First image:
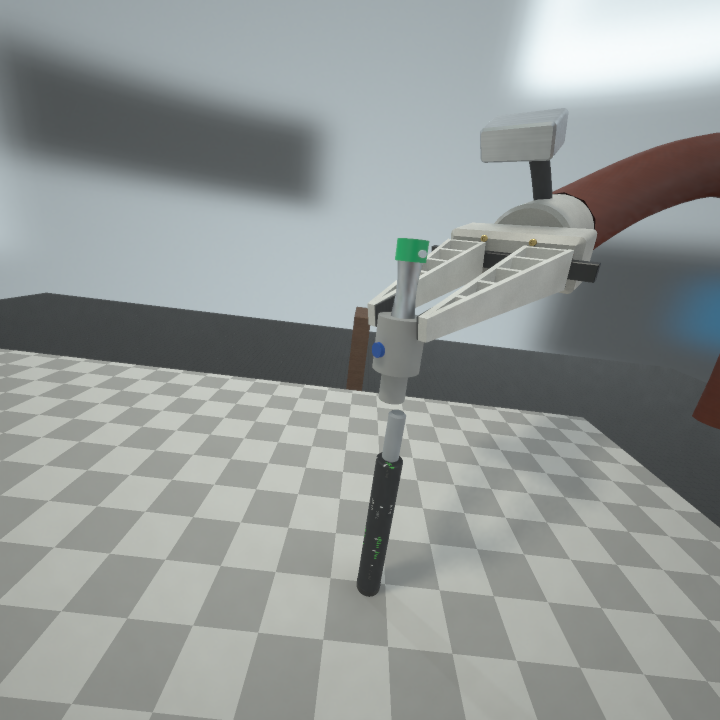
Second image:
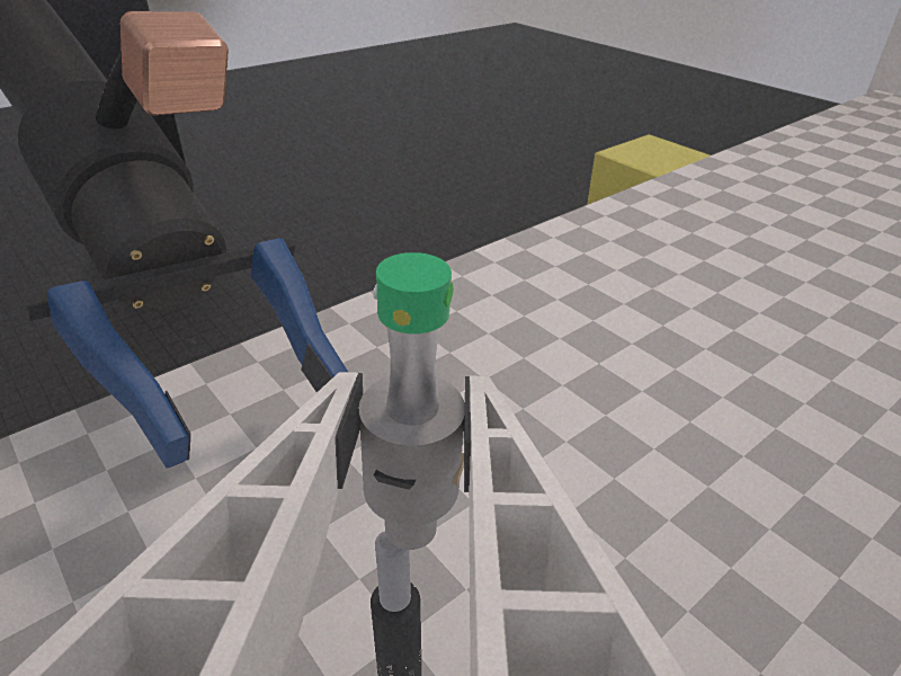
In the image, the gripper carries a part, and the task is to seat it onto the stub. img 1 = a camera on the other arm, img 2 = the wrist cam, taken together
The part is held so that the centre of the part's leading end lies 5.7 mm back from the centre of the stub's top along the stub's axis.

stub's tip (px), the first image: [397, 412]
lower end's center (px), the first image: [391, 399]
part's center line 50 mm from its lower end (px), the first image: [404, 306]
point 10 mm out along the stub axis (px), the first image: [400, 395]
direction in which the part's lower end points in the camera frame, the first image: [-0.10, 0.95, 0.31]
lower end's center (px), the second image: [410, 528]
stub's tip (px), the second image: [391, 540]
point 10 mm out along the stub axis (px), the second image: [390, 517]
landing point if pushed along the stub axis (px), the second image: [411, 541]
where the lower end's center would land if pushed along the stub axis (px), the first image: [389, 408]
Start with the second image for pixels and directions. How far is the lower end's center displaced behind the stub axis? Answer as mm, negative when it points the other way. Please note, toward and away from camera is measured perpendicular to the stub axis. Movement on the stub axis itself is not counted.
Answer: -0.8
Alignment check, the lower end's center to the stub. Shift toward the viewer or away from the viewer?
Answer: away
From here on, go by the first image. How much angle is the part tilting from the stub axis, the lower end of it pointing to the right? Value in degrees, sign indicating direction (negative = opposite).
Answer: +1
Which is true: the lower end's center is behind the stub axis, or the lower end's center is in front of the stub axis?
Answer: behind
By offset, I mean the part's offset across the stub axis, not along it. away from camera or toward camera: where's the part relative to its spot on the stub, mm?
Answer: away from camera, 3.0 mm
